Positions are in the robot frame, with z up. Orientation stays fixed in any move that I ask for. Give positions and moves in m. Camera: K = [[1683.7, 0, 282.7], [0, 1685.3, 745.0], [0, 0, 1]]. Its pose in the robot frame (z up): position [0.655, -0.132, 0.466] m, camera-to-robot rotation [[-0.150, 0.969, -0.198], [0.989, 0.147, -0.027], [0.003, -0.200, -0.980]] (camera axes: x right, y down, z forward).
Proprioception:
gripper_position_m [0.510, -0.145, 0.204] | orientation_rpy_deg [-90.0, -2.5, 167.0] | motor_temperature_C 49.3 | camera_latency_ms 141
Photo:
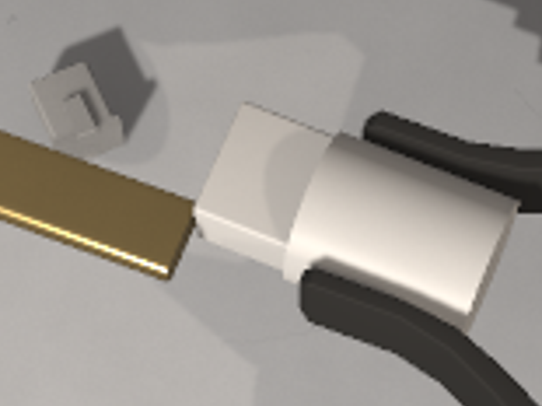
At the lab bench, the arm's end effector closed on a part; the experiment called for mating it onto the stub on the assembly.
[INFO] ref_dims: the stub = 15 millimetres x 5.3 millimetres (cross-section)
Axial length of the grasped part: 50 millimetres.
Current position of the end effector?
[0.510, -0.145, 0.204]
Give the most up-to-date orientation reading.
[-90.0, -2.5, 167.0]
